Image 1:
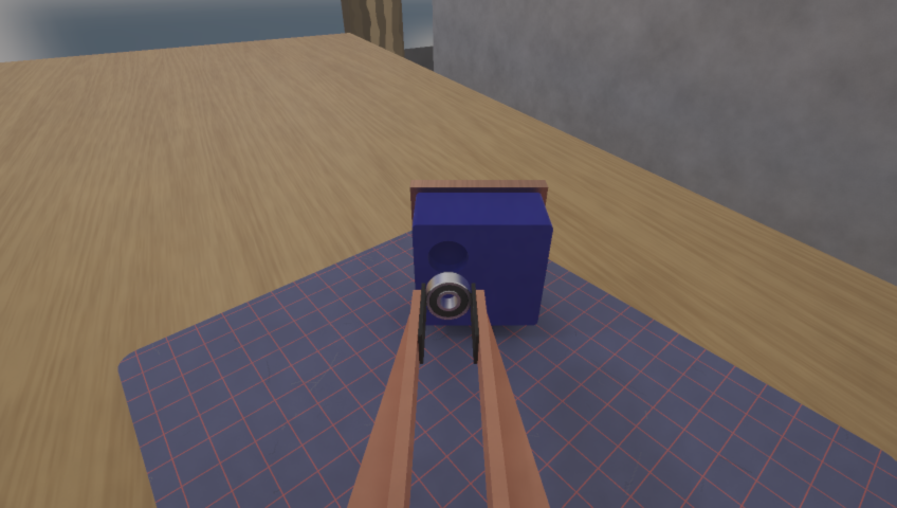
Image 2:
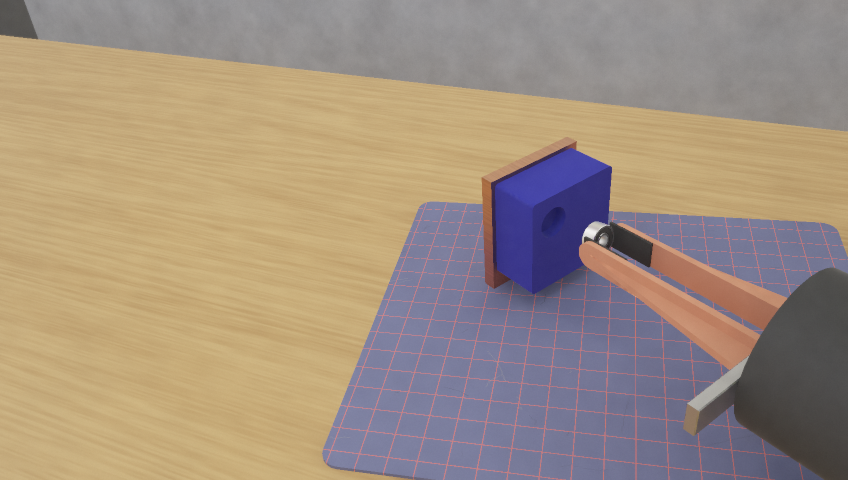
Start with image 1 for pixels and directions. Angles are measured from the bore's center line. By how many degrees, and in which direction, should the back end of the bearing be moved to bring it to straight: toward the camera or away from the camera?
7°, away from the camera

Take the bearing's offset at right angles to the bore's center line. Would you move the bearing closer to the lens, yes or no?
No

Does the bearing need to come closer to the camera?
No.
